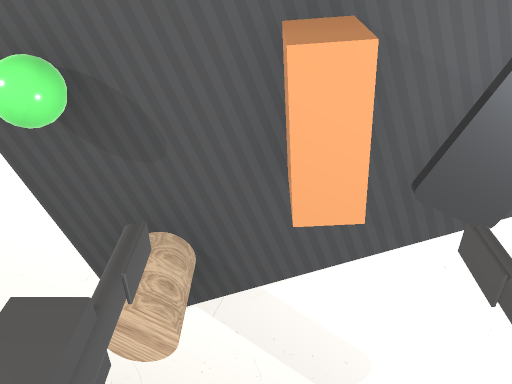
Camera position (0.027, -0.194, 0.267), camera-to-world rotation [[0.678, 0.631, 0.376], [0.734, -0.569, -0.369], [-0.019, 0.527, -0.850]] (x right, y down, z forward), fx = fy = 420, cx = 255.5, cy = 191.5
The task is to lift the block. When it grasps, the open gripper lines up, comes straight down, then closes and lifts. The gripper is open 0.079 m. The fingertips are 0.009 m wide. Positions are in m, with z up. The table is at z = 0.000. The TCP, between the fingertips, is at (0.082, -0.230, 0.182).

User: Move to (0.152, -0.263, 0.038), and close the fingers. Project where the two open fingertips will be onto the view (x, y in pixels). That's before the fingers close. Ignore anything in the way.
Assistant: (254, 189) and (378, 189)

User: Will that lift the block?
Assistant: Yes.
